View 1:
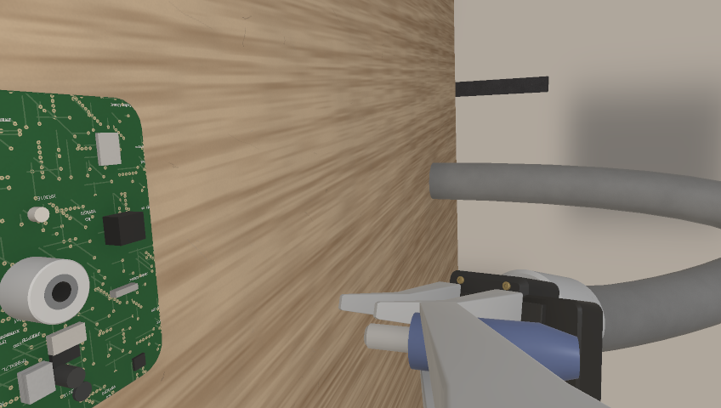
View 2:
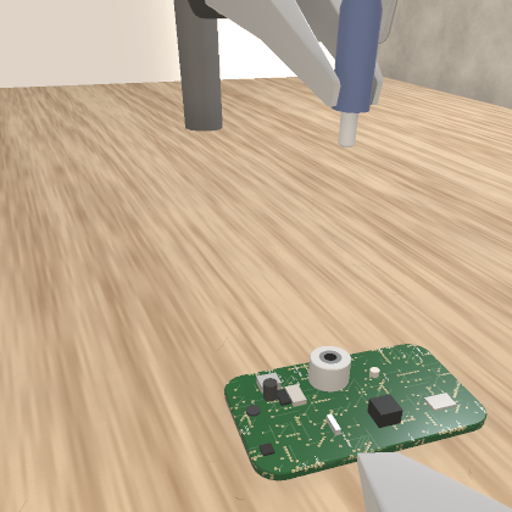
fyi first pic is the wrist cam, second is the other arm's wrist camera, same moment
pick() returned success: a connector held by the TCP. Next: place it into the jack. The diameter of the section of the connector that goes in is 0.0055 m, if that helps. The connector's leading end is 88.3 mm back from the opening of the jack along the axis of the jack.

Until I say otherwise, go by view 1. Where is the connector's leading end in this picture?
[366, 335]
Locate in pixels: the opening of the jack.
[61, 291]
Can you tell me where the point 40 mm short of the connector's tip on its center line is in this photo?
[557, 355]
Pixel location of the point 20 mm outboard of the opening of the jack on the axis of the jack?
[115, 298]
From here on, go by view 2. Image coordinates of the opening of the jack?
[330, 357]
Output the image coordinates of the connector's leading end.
[346, 146]
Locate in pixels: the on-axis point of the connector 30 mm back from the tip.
[358, 36]
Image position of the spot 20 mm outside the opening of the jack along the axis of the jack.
[333, 317]
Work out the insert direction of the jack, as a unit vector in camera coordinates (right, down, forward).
[-0.03, 0.81, 0.59]
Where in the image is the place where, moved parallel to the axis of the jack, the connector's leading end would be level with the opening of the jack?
[327, 366]
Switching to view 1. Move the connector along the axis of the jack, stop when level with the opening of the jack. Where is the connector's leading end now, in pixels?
[83, 297]
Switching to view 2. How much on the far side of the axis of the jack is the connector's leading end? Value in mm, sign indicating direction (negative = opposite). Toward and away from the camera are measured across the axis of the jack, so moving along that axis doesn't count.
-7
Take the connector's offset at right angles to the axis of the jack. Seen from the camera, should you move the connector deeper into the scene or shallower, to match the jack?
Deeper
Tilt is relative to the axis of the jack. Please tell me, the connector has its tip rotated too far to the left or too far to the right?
Too far to the left.
